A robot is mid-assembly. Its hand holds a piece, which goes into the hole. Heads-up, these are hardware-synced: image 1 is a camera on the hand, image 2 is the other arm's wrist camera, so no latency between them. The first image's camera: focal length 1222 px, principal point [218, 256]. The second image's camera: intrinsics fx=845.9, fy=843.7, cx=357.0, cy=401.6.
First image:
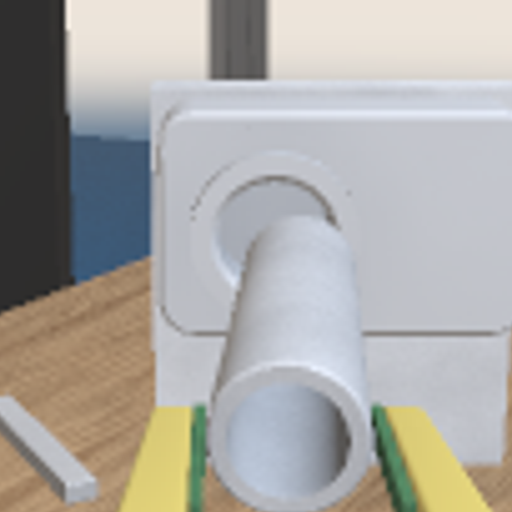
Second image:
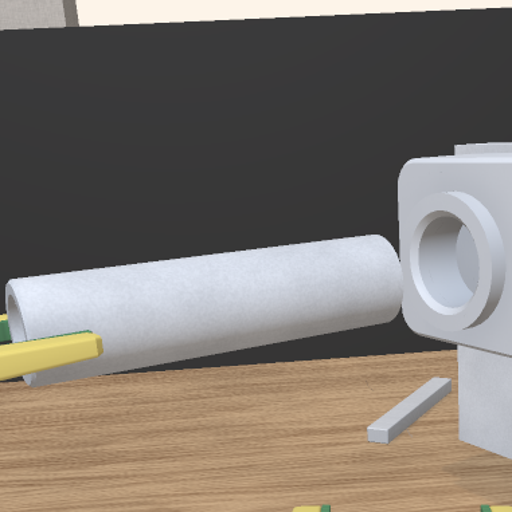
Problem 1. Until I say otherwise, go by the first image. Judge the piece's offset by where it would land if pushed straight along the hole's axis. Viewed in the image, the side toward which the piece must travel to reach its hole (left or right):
Left
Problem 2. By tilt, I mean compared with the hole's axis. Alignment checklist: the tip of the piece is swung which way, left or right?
right
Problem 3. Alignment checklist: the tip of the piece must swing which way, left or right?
left
